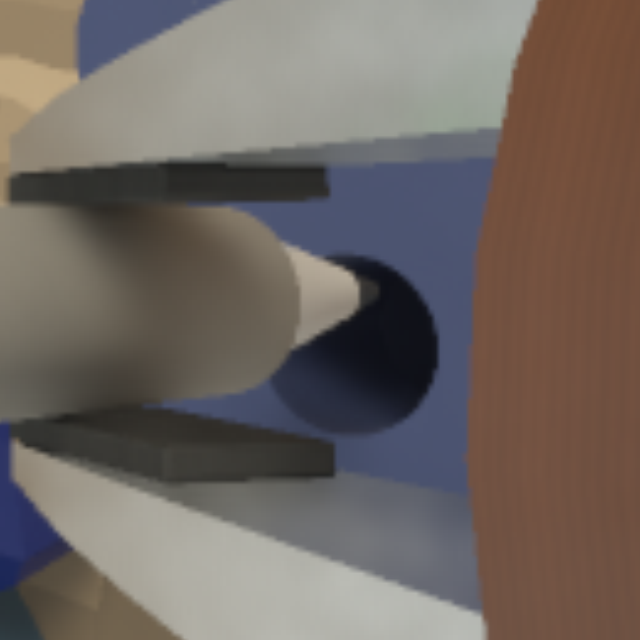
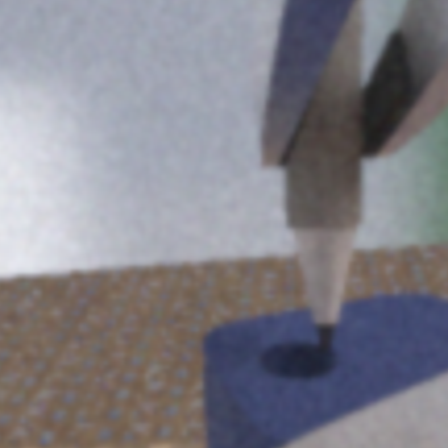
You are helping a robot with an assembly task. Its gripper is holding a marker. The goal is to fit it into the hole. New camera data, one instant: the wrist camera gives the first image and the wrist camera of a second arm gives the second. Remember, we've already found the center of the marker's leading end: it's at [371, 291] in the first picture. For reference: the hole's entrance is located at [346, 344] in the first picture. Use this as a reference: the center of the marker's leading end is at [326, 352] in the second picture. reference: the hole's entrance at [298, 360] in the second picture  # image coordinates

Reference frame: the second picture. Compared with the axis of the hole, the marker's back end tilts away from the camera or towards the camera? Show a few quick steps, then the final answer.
If it were straight, the marker would be seen about 62° from end-on
It's seen about 72° from end-on
Its back end leans 72 - 62 = 10° away from the camera, so its leading end points towards the camera
Final answer: away

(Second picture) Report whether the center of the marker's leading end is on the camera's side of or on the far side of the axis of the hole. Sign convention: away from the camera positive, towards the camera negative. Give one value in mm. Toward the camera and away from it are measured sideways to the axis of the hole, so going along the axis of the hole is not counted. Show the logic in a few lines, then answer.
The second picture: leading end at [326, 352], hole at [298, 360]
The first picture: leading end at [371, 291], hole at [346, 344]
Let g be the gap along the axis, d the offset away from the second picture's camera, and s the offset to the right in the second picture
s ≈ 6.0 mm
In the second picture it looks 1.8 mm out along the axis: 0.88 g + 0.47 d - 0.01 s = 1.8
In the first picture it looks -3.3 mm out along the axis: 0.3 g + 0.86 d - 0.4 s = -3.3
Solving: g = 3.3 mm, d = -2.2 mm
Final answer: -2.2

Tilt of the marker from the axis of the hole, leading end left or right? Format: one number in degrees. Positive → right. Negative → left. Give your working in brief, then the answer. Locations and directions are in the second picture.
Leading end at [326, 352]
50 mm back along its center line: [322, 114]
If it were straight, that would be at [333, 123]
The difference has a component of 11.1 px left
At about 5.16 px/mm, that's 11.1 / 5.16 = 2.2 mm
Its back end leans asin(2.2 / 50) = 3° that way, so its leading end points right
Final answer: 3
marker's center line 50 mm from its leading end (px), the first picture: [65, 308]
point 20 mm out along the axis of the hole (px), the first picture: [277, 356]
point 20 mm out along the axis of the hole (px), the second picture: [299, 276]
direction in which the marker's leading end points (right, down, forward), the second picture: [0.08, 0.93, 0.35]
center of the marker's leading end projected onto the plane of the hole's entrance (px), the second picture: [325, 365]
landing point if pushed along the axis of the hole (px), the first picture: [381, 290]
